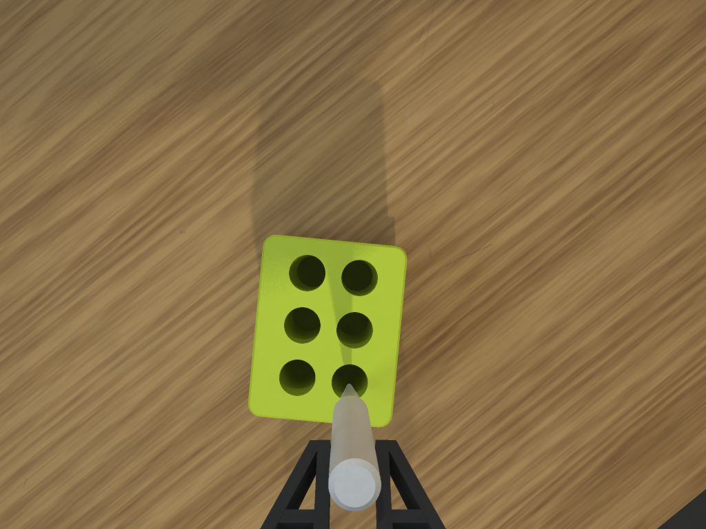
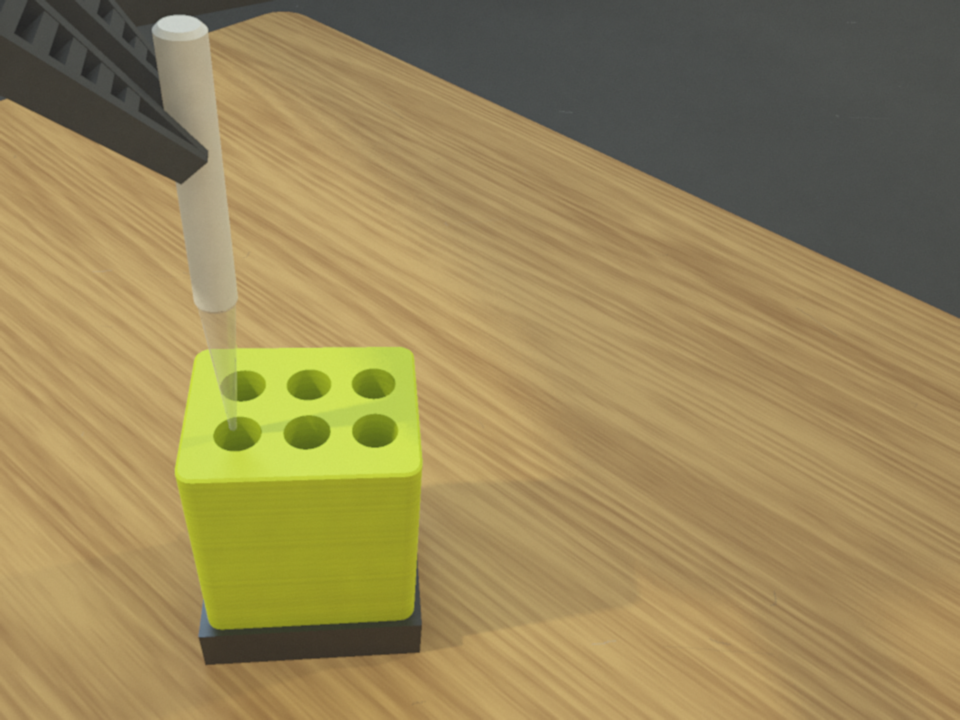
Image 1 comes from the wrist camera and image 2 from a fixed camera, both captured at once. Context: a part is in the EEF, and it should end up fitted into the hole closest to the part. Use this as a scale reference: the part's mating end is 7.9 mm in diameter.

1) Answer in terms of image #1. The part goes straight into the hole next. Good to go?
Yes. It's lined up and straight, so push it straight in.
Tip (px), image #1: [349, 386]
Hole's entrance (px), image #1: [349, 382]
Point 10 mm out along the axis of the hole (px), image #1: [350, 388]
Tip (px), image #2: [233, 428]
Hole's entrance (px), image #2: [237, 433]
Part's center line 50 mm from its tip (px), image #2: [210, 257]
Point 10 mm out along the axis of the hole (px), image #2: [233, 404]
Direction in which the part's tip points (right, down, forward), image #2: [-0.09, 0.73, 0.68]
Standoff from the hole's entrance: 2 mm
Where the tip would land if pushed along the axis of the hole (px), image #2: [234, 433]
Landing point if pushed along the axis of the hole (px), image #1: [349, 385]
